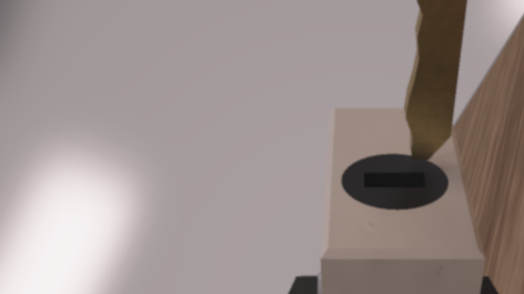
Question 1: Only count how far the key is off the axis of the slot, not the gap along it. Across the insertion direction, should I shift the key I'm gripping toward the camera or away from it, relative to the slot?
I should shift it toward the camera.
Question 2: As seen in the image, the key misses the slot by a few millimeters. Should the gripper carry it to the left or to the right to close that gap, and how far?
To the left, 3 mm
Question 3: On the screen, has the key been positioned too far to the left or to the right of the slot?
It has been positioned too far to the right.
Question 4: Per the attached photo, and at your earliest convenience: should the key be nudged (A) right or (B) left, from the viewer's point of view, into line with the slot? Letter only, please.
B
